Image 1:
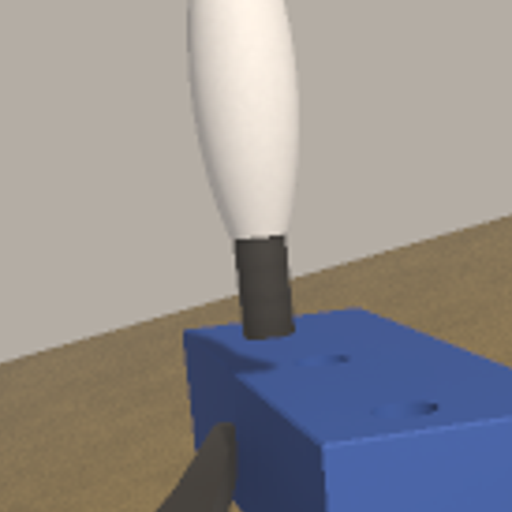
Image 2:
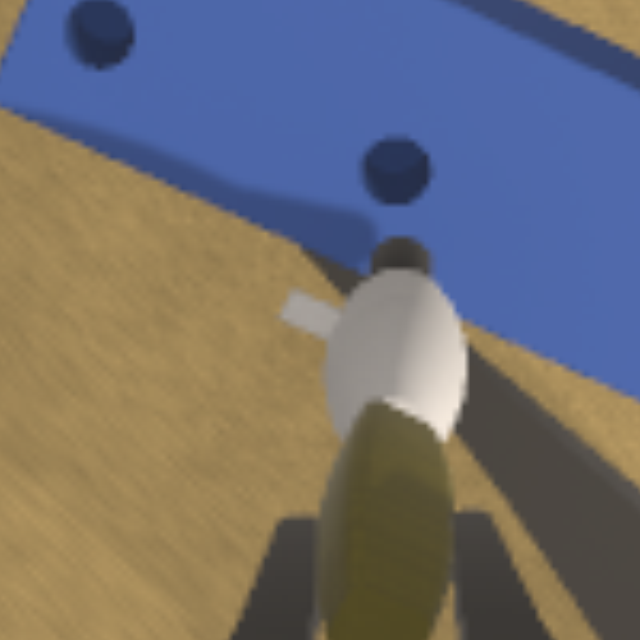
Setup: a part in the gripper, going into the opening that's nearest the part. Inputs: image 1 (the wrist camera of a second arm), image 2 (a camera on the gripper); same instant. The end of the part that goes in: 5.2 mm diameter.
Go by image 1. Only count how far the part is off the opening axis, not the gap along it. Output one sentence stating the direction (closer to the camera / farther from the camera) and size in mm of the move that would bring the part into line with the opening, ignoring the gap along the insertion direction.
Move it 4.7 mm farther from the camera.

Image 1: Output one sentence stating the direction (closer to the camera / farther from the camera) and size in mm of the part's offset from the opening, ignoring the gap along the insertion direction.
The part is 4.7 mm closer to the camera.

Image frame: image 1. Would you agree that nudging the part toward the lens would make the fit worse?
Yes

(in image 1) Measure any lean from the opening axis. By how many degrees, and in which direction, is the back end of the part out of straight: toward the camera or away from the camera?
2°, away from the camera

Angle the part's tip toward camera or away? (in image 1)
away

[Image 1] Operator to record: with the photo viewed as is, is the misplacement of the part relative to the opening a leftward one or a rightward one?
Leftward

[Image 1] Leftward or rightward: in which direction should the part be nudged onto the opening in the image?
Rightward
